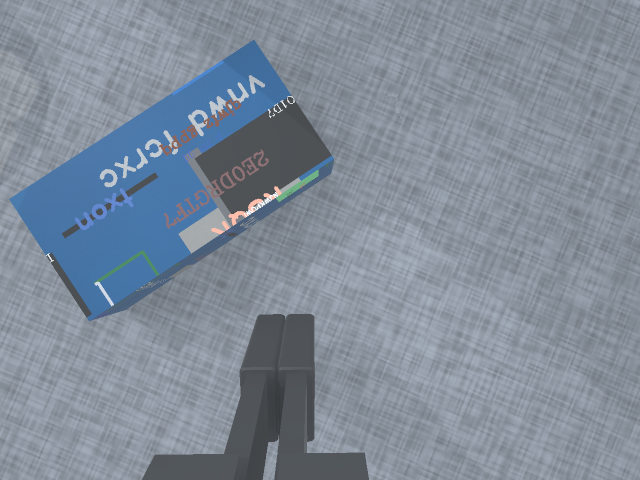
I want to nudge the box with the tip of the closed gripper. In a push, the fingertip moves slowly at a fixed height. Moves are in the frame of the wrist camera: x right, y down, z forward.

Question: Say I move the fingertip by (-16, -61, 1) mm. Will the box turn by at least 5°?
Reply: Yes.

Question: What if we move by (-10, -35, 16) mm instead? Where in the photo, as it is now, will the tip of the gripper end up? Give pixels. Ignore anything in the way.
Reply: (263, 240)

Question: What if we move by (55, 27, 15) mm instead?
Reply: (437, 407)

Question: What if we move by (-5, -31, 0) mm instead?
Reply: (270, 252)
